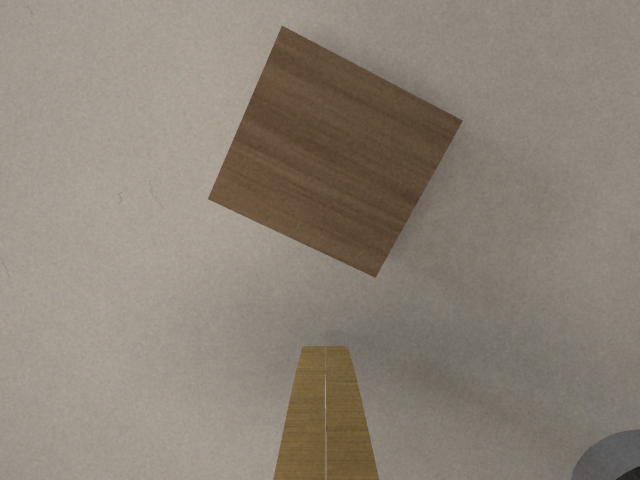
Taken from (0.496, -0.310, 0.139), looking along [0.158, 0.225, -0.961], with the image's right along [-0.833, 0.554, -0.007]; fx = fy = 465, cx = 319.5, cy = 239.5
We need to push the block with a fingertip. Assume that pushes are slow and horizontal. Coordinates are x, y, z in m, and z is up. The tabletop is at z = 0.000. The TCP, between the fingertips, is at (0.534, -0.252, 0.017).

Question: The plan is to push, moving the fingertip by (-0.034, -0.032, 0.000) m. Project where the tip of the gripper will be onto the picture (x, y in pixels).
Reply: (366, 197)

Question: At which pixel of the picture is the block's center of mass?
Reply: (331, 155)

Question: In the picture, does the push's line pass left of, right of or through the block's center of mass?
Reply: Right of it

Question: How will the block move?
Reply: It slides, and turns counterclockwise by about 30° (seen from above).

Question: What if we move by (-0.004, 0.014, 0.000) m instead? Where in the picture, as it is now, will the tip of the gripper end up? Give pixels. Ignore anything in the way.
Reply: (362, 381)

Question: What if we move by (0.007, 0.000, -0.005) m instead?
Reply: (305, 355)

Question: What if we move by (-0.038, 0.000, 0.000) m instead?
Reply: (438, 285)
